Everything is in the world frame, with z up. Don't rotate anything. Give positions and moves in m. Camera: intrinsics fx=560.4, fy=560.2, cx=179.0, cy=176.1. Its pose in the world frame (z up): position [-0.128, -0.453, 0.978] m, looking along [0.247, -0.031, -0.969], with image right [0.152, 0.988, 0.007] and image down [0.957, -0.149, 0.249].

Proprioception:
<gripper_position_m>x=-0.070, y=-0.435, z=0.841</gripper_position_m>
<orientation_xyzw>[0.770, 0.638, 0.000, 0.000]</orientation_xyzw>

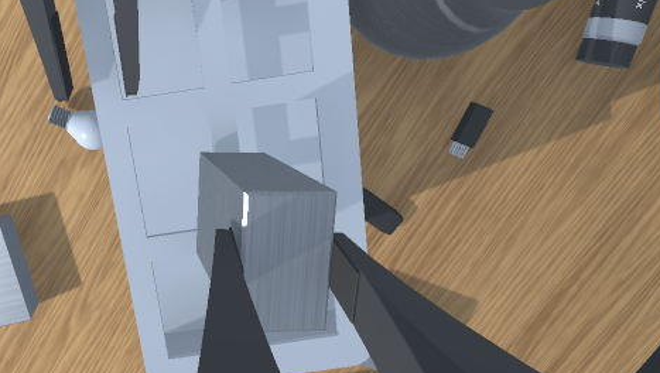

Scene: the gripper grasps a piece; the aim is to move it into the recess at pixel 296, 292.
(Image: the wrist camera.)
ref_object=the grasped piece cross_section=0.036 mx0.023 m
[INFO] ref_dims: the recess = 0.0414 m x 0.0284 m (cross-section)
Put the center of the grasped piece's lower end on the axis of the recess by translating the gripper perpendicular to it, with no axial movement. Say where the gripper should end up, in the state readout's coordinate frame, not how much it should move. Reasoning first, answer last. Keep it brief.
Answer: Now at x=-0.070, y=-0.435, z=0.841
Move by x=0.040, y=0.020, z=0.000
x: -0.070 + 0.040 = -0.030
y: -0.435 + 0.020 = -0.415
z: 0.841 + 0.000 = 0.841
Final answer: x=-0.030, y=-0.415, z=0.841
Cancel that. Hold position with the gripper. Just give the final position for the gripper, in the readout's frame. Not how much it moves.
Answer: x=-0.070, y=-0.435, z=0.841
